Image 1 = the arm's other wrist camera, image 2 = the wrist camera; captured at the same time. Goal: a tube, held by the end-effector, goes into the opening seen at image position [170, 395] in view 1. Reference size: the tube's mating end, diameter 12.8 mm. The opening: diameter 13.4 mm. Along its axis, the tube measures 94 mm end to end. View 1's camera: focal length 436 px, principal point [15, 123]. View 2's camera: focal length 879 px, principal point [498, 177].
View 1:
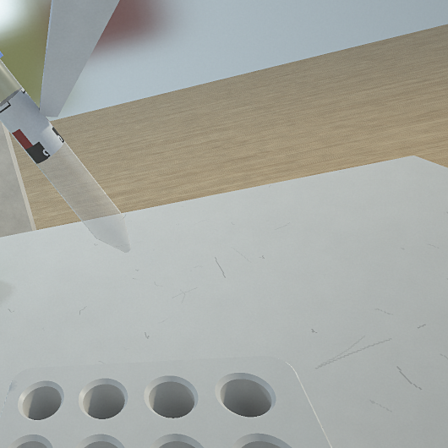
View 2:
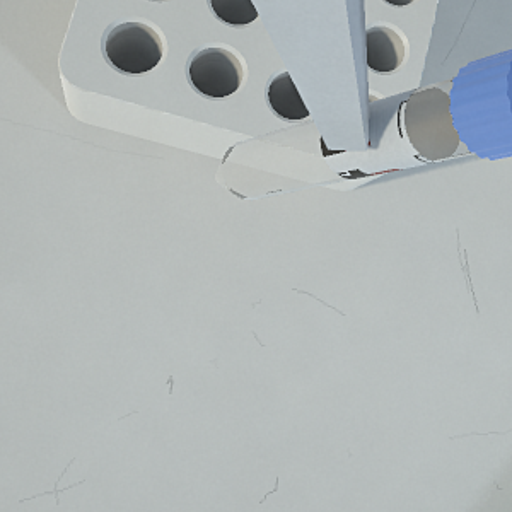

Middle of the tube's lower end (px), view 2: [221, 177]
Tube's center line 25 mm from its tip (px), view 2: [284, 161]

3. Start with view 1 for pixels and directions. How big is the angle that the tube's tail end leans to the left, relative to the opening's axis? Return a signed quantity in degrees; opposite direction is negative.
22

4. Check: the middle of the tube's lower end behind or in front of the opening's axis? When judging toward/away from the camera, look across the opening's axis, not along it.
Behind
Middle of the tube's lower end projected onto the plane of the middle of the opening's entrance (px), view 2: [207, 193]
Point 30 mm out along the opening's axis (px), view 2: [231, 39]
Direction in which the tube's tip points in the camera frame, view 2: [-0.72, 0.13, 0.68]
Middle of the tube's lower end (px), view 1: [127, 249]
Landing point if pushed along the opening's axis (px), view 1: [146, 326]

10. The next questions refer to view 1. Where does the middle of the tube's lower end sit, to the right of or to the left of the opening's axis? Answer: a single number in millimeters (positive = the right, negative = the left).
-2

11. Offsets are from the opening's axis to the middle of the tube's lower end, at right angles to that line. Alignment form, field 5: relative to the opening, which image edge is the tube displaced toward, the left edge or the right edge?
Left edge
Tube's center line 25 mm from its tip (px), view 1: [86, 198]
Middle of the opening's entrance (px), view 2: [217, 71]

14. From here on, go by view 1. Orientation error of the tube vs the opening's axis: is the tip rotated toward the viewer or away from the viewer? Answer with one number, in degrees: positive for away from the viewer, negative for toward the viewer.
4

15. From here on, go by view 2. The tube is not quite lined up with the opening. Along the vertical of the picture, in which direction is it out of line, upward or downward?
Downward

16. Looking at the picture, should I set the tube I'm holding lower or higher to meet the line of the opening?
higher
